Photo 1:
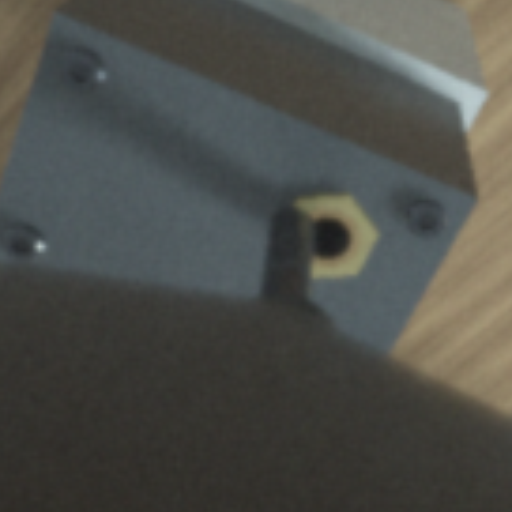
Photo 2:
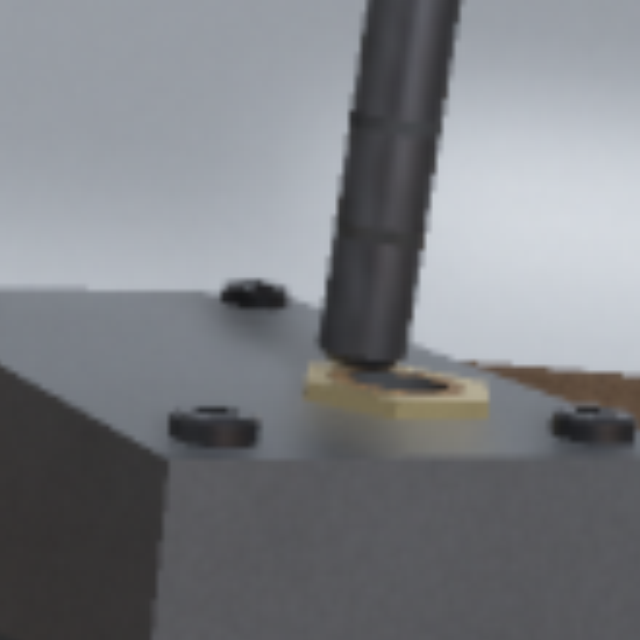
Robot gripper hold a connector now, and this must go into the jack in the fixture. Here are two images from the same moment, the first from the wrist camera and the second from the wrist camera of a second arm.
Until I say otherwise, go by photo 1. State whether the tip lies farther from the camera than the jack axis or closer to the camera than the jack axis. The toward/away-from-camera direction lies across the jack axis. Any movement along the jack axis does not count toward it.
closer
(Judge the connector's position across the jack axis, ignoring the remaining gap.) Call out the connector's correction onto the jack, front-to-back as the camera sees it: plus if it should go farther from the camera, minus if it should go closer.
+2 mm
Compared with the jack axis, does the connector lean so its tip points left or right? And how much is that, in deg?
left, 2°
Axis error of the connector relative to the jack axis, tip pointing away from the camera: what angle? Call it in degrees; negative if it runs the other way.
0
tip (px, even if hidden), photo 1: [292, 224]
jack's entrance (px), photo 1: [327, 238]
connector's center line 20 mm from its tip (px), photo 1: [285, 298]
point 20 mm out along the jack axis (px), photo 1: [319, 313]
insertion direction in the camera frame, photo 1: [0.00, -0.50, 0.87]
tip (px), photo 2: [359, 363]
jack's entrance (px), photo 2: [397, 382]
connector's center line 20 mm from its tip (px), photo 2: [402, 79]
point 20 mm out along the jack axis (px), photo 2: [432, 88]
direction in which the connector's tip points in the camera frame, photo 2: [-0.12, 0.96, 0.27]
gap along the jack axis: 0 mm
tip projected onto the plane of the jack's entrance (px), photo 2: [359, 366]
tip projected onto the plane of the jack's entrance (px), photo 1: [292, 223]
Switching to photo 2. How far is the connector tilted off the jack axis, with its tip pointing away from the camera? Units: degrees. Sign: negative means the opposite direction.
1
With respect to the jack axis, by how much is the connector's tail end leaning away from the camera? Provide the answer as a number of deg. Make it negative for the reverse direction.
-1
